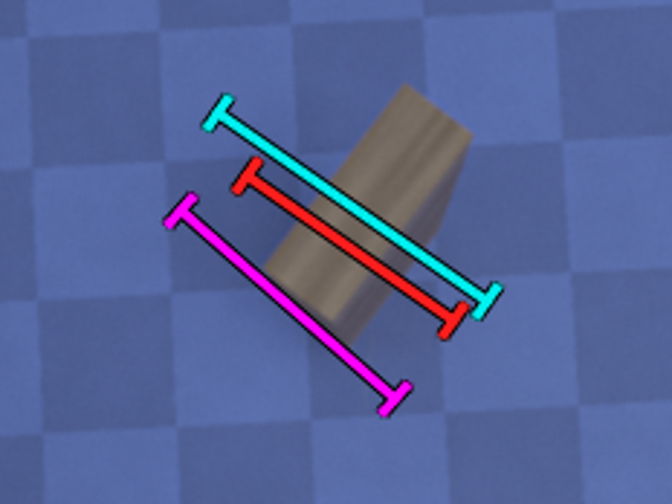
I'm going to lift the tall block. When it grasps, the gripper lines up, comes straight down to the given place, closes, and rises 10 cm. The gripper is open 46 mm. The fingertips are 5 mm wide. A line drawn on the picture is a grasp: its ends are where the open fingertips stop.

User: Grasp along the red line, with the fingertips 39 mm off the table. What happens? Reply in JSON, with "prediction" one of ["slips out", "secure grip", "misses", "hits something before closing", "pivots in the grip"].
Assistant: {"prediction": "secure grip"}
